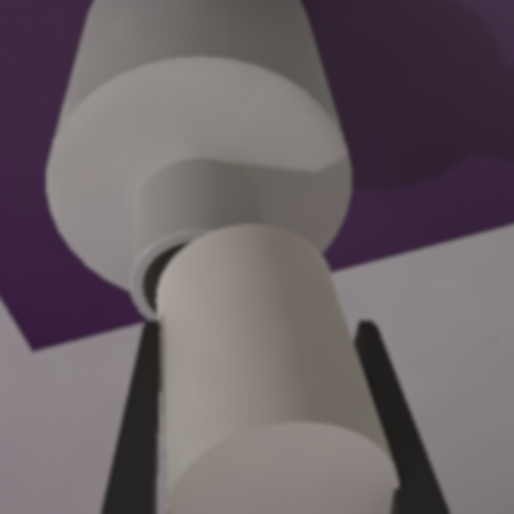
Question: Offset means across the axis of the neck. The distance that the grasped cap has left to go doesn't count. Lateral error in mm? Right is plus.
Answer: 6.3 mm
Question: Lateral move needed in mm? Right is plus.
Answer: -6.3 mm
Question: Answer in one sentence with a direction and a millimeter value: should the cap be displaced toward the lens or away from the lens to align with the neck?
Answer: It should be displaced 1.6 mm away from the lens.
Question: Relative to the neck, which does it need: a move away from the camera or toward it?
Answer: away
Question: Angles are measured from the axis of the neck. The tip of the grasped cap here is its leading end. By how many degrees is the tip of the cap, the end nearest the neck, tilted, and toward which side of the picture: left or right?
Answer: 4° to the left
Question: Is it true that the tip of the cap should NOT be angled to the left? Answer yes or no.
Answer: yes
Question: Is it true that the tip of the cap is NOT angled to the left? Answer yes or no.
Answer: no
